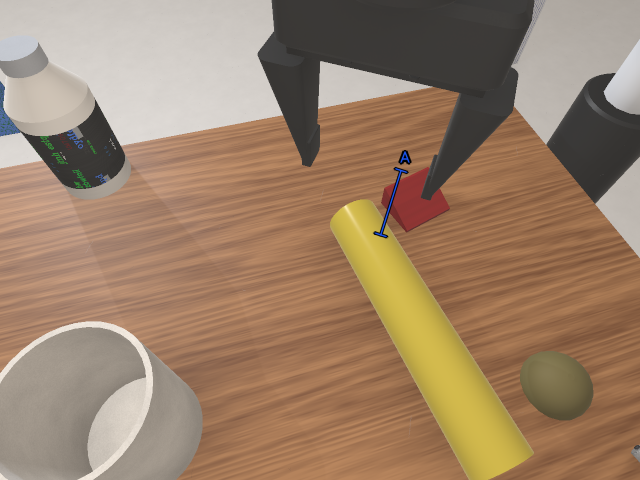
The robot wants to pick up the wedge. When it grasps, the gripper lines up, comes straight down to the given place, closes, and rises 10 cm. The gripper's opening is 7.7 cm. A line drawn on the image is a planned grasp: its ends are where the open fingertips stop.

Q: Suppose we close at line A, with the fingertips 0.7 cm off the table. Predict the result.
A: A finger hits the plastic rod on the way in.
